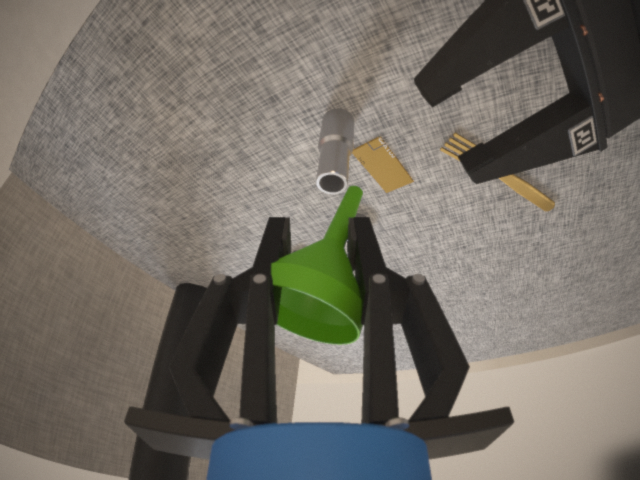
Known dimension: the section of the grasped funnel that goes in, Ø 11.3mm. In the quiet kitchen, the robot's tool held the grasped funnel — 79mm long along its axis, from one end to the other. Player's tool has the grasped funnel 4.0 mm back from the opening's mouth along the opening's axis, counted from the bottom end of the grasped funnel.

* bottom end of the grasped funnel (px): [355, 191]
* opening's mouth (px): [331, 183]
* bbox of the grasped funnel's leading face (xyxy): [347, 185, 363, 197]
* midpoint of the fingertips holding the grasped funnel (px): [319, 232]
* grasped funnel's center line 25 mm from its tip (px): [341, 224]
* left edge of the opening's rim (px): [319, 182]
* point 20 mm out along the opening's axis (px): [328, 210]
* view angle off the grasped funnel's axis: 45.7°
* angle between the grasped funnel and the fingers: 26.8°
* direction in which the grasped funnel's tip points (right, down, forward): [0.34, -0.76, 0.56]
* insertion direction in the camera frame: [0.10, -0.81, 0.57]
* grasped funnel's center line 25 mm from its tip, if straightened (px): [353, 227]
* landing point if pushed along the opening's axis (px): [355, 186]

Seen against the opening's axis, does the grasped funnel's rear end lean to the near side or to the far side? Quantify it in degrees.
1.3° to the near side

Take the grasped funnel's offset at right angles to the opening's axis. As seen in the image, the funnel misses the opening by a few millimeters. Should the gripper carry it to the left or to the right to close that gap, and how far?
To the left, 13 mm

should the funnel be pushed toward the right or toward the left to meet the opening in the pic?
toward the left

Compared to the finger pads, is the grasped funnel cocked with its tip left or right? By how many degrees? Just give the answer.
20.1° right

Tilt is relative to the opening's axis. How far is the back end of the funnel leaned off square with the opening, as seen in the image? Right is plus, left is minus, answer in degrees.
-14.3°

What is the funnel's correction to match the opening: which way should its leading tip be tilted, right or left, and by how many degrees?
Left, 14.3 degrees
